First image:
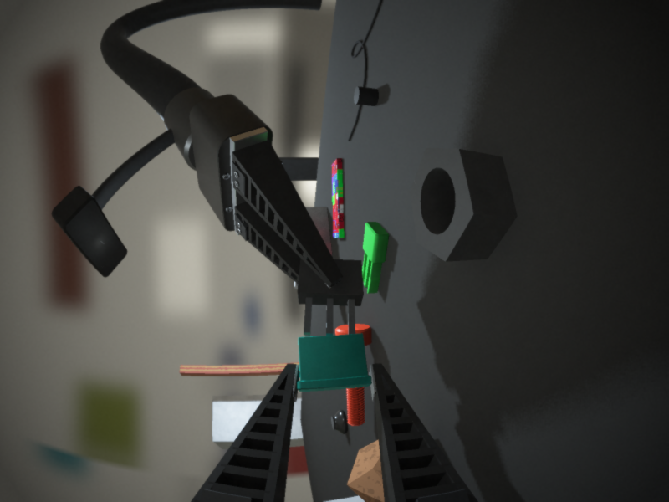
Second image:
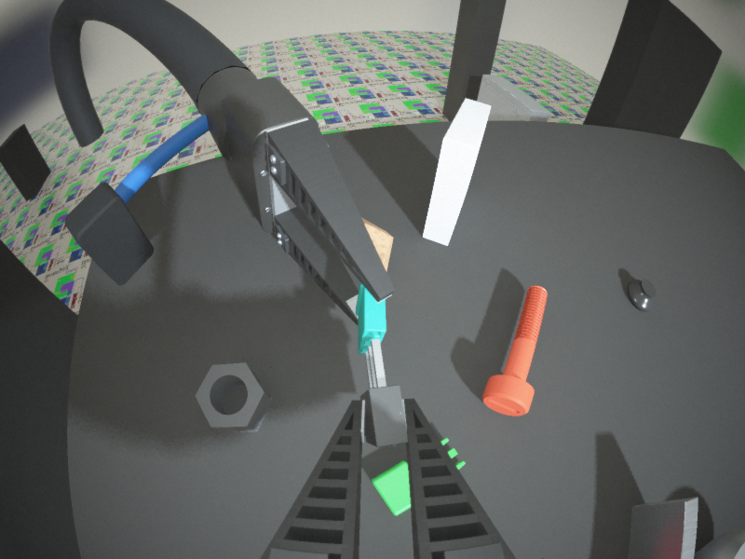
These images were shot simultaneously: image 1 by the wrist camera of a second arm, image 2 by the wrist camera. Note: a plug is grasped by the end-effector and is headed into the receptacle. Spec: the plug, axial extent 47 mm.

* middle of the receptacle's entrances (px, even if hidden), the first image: (330, 337)
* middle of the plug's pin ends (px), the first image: (329, 334)
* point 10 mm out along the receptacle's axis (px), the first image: (328, 320)
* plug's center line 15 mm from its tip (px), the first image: (329, 310)
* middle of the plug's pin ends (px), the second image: (371, 346)
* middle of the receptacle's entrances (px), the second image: (370, 343)
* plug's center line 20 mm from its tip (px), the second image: (377, 387)
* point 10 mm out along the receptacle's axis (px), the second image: (371, 362)
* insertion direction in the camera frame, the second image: [-0.01, -0.85, 0.52]
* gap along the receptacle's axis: 1.8 mm
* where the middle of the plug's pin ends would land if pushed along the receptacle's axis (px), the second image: (371, 343)
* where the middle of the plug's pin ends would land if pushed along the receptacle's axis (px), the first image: (329, 337)

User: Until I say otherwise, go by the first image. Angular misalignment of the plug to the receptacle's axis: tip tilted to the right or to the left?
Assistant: left

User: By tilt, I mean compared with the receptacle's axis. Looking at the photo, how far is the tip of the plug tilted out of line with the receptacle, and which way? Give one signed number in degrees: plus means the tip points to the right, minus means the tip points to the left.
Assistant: -5°

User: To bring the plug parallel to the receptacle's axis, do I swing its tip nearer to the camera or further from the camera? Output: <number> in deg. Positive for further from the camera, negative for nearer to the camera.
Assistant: +8

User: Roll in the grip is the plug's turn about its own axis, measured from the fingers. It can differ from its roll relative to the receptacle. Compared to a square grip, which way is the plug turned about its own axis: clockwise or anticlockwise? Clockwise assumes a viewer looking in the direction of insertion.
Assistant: clockwise
